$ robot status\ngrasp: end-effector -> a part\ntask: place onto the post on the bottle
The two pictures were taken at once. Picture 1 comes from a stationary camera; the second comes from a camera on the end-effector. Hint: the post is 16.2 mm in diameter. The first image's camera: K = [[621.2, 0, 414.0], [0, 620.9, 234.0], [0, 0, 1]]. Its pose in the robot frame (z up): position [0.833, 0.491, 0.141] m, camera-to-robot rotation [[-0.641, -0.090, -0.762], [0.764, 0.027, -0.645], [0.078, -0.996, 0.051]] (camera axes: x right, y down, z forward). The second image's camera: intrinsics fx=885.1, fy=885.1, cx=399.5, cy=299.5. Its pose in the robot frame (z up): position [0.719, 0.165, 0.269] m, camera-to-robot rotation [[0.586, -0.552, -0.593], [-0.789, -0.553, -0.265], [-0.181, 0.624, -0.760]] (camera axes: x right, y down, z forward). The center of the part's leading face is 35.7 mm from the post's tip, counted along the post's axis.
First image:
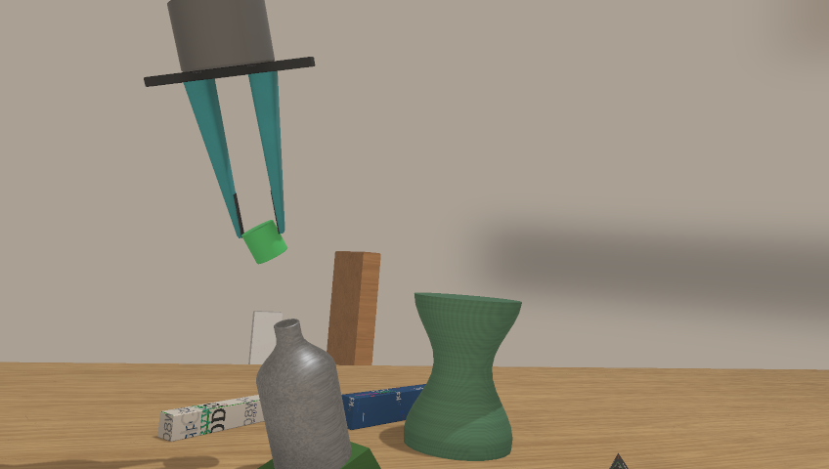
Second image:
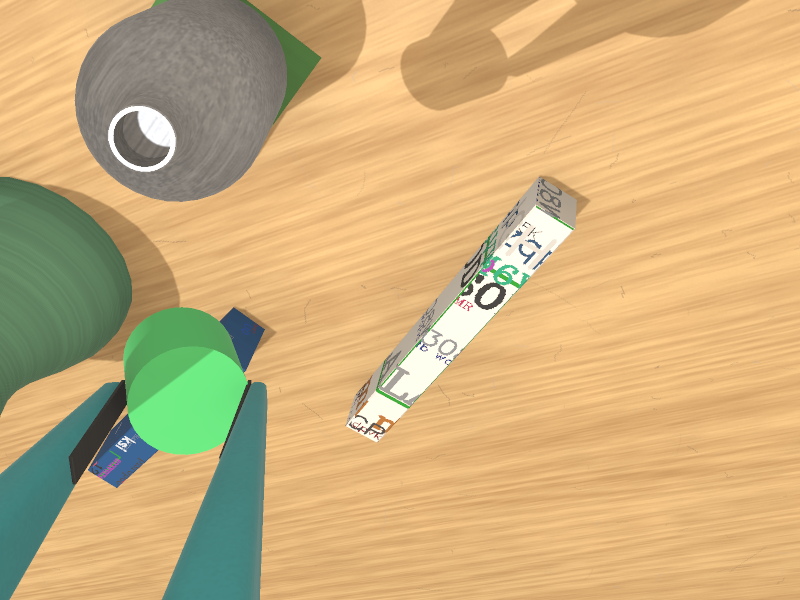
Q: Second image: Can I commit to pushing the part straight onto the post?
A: Not yet. Swing the part's rear end 17 degrees left and 3 degrees toward the bottom of the picture, pivoting on its leading end. Shift the part 12 mm left and 39 mm toward the top of the picture. Then push it straight on.
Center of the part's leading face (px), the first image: (272,255)
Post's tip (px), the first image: (286,323)
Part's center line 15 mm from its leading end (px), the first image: (262,236)
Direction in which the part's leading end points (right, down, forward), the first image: [0.42, 0.88, 0.23]
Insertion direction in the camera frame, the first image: [0.14, 0.97, 0.21]
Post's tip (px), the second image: (142,139)
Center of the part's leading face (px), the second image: (179,357)
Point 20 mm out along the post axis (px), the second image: (119,161)
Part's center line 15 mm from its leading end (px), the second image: (186,386)
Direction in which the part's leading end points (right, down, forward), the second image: [-0.31, -0.34, 0.89]
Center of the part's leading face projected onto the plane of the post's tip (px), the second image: (207,292)
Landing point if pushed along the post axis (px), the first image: (282,305)

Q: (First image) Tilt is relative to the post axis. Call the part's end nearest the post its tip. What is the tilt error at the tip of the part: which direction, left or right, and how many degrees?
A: Right, 17°

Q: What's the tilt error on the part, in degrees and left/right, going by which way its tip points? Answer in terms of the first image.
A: 17° right
